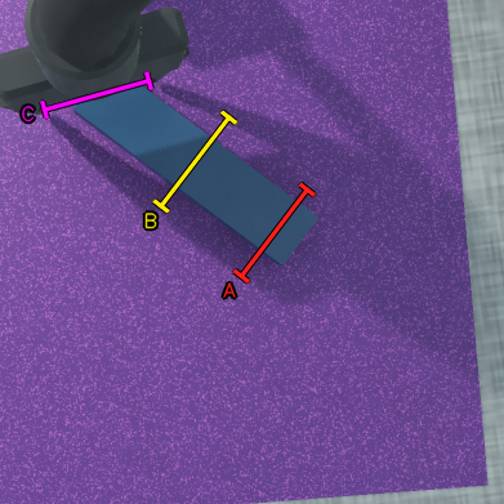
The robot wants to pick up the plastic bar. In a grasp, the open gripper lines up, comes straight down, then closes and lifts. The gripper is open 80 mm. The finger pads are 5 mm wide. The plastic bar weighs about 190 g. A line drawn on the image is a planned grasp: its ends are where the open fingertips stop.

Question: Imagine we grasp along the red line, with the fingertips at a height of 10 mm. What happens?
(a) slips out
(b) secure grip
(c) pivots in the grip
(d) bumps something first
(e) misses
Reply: b
